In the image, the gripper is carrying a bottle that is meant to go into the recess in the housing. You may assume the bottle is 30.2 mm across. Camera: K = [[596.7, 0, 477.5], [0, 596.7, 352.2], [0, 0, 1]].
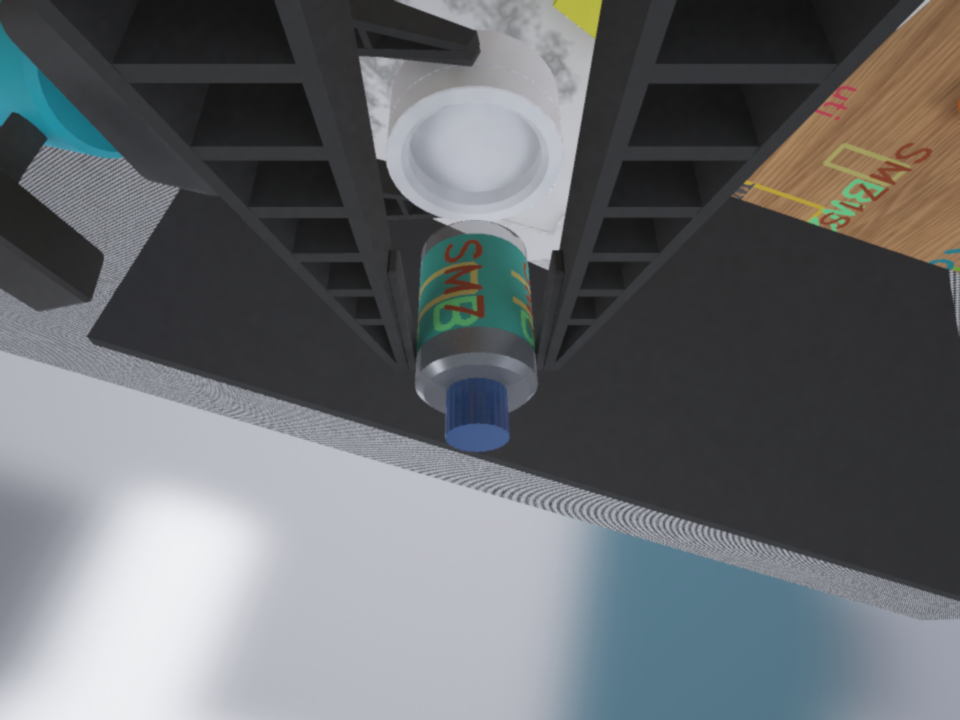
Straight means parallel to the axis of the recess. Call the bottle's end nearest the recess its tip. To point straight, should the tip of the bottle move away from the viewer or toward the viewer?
toward
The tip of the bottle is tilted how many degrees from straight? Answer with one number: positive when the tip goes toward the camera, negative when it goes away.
-5°
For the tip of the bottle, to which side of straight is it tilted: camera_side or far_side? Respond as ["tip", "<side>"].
["tip", "far_side"]
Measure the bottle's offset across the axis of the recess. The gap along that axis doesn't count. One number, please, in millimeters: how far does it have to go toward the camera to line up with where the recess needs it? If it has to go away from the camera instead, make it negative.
+11.2 mm
